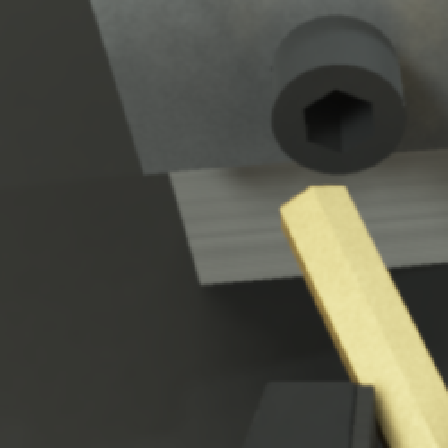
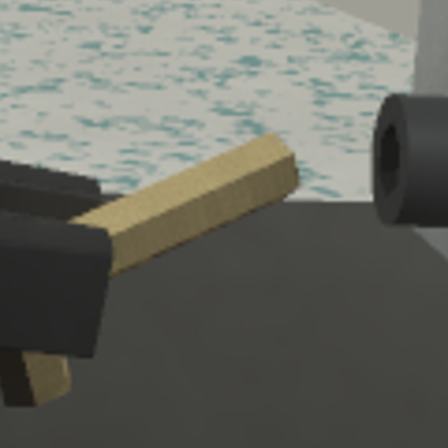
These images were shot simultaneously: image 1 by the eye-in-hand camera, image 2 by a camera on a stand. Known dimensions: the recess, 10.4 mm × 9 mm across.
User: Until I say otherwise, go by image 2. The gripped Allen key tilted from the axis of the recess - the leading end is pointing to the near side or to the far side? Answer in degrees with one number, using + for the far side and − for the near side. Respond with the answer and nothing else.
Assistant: 16

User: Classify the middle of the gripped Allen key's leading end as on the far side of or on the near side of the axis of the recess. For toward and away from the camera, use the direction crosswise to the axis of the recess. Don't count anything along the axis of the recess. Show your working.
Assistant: Image 2: leading end at (282, 163), recess at (389, 159)
Image 1: leading end at (310, 203), recess at (339, 122)
Let g be the gap along the axis, d the offset away from image 2's camera, and s the offset downward in image 2
s ≈ 1.0 mm
In image 2 it looks 14.2 mm out along the axis: 0.96 g + 0.29 d = 14.2
In image 1 it looks -4.1 mm across the axis (right is positive): -0.97 d + 0.25 s = -4.1
Solving: g = 13.4 mm, d = 4.5 mm
Answer: far side

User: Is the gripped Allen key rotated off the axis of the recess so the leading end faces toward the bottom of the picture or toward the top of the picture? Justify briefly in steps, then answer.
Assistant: Leading end at (282, 163)
20 mm back along its center line: (158, 219)
If it were straight, that would be at (135, 157)
The difference has a component of 60.6 px toward the bottom of the picture
At about 7.68 px/mm, that's 60.6 / 7.68 = 7.9 mm
Its tail end leans asin(7.9 / 20) = 23° that way, so its leading end points toward the top of the picture
Answer: up

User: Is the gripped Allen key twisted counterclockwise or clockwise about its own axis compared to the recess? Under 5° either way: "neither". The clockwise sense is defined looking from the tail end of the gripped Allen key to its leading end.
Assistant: neither
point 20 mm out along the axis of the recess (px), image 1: (345, 225)
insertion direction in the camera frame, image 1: [-0.09, -0.72, 0.69]
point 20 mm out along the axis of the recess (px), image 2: (243, 153)
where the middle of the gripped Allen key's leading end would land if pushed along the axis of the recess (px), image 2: (379, 166)
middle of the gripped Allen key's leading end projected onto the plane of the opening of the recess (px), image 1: (309, 136)

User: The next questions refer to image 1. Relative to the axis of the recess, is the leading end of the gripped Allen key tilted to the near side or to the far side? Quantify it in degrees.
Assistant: 19° to the near side

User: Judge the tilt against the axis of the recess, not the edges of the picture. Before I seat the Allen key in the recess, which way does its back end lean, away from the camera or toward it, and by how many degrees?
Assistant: Away from the camera, by 19 degrees.
